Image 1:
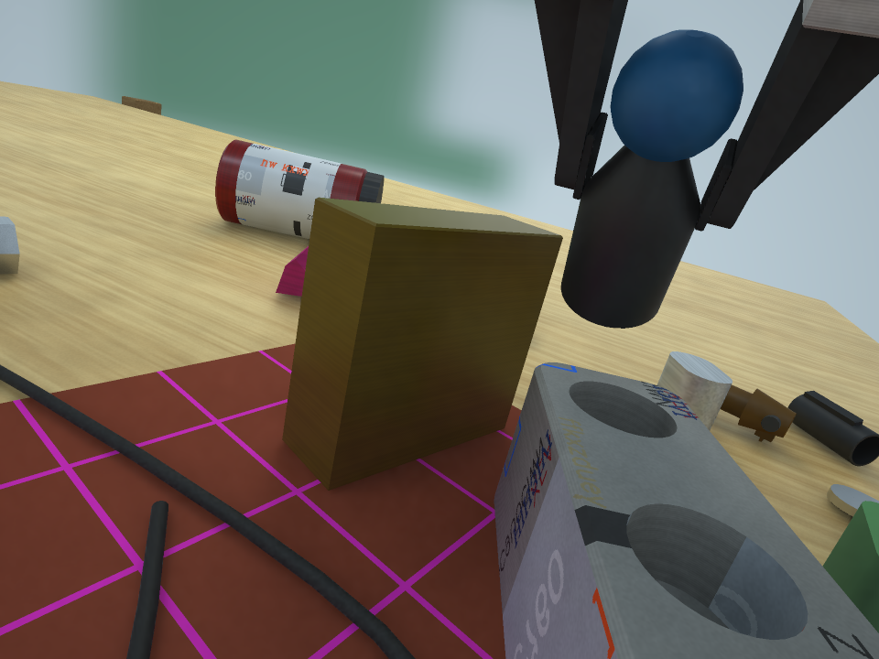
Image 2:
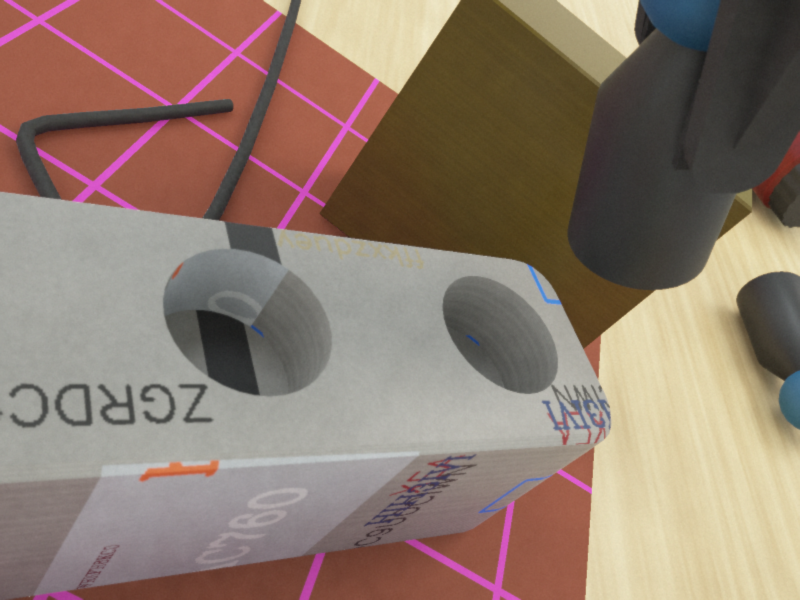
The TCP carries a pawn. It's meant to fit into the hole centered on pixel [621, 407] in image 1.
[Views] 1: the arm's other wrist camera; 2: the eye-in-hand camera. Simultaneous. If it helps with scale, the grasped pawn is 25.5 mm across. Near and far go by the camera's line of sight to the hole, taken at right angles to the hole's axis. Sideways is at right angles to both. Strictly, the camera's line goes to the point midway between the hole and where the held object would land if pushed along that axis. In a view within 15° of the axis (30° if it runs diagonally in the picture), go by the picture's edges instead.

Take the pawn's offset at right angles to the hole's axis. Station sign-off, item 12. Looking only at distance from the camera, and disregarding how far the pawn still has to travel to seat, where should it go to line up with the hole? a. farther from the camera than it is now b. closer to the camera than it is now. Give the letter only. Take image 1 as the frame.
b

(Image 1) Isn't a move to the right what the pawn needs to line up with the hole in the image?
Yes

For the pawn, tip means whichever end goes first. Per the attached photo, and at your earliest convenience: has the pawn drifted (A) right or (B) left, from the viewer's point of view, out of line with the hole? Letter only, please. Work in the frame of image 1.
B

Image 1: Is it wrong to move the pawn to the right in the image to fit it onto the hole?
No

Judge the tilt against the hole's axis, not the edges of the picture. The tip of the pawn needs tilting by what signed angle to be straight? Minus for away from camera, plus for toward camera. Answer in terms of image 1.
+30°

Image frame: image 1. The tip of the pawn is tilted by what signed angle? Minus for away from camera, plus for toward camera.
-30°

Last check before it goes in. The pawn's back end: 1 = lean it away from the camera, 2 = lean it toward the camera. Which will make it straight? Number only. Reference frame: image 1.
1
